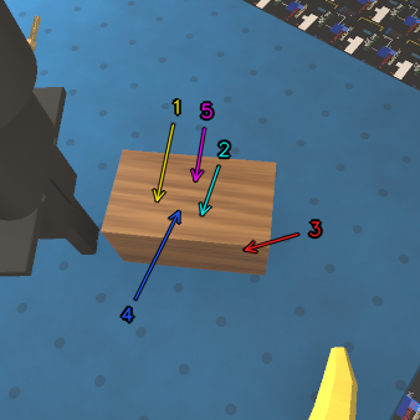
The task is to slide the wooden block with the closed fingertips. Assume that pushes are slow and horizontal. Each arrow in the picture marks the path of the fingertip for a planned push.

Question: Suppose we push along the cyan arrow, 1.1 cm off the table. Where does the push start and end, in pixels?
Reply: From (218, 166) to (202, 214)

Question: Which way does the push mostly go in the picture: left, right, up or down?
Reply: down

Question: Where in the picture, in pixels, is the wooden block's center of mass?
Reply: (196, 214)

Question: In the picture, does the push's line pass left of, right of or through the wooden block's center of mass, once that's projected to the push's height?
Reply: Through it

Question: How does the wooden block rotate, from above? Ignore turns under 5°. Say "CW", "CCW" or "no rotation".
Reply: no rotation
